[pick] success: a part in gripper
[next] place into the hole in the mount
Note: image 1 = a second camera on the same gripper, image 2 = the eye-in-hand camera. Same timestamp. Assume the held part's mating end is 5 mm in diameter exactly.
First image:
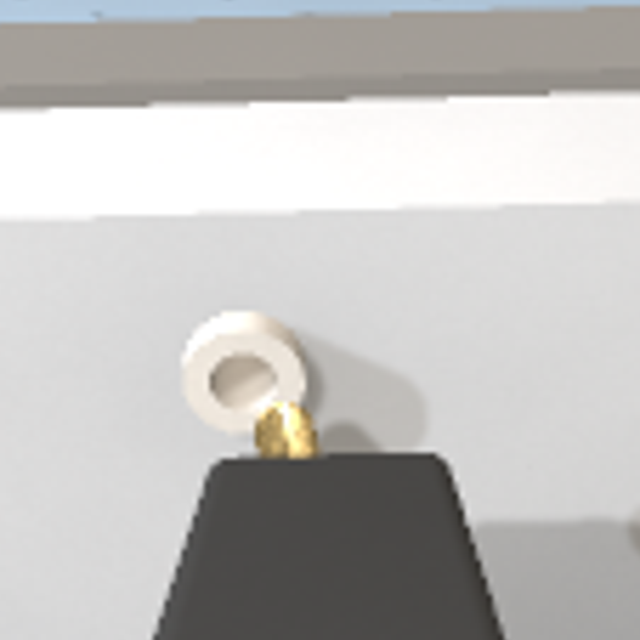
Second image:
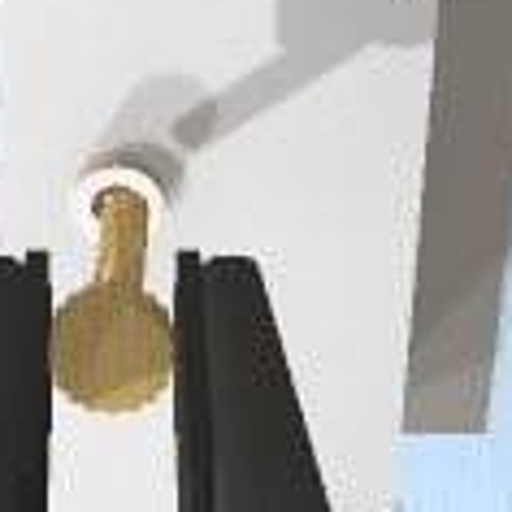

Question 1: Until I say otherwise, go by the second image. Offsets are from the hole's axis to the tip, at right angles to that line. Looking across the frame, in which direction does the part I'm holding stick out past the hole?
To the right.

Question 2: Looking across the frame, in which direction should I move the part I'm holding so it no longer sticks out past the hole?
To the left.

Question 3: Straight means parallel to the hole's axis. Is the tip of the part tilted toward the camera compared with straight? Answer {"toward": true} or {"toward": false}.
{"toward": false}

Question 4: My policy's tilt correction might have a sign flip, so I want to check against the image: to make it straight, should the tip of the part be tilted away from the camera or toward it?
The tip should be tilted toward the camera.

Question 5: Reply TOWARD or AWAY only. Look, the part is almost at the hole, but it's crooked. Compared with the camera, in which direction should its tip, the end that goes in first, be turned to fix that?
TOWARD

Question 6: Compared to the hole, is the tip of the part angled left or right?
Right.

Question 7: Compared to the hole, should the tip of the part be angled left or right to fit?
Left.

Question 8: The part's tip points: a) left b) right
b

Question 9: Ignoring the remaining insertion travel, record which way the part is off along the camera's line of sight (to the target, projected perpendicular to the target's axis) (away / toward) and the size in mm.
Toward, 3.4 mm

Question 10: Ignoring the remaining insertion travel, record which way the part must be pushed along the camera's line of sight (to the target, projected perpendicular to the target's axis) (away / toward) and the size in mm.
Away, 3.4 mm
